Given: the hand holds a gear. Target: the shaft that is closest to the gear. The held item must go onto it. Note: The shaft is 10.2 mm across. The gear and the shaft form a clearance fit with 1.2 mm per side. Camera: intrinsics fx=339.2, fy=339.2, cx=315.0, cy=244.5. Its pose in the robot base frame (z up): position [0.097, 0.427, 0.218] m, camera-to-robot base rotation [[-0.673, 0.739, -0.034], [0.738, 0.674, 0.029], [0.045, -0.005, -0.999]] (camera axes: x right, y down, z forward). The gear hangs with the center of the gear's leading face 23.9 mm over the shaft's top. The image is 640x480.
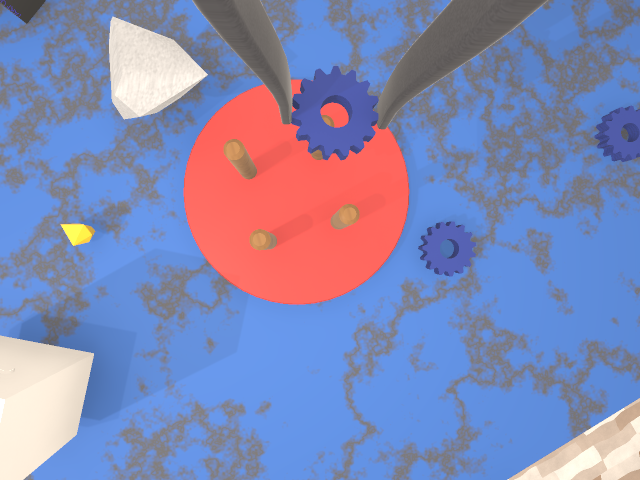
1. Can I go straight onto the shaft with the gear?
Not yet. Swing the gear's tail end 3.6° left, pivoting on its bottom. Move the gear 3 mm left and 6 mm farther from the camera. Then push it straight on.
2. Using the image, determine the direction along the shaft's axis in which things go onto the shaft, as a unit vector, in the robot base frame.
[0.00, 0.00, -1.00]
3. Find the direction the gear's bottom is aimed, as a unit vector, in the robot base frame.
[0.02, -0.06, -1.00]
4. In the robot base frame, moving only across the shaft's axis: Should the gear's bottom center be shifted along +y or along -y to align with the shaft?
-y
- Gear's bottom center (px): (333, 118)
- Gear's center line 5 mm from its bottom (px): (335, 113)
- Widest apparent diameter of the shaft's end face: 13 px
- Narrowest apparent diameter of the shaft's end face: 13 px
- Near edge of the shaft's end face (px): (322, 129)
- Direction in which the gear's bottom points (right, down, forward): [-0.10, -0.02, 0.99]
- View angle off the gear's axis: 21.4°
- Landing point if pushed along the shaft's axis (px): (328, 137)
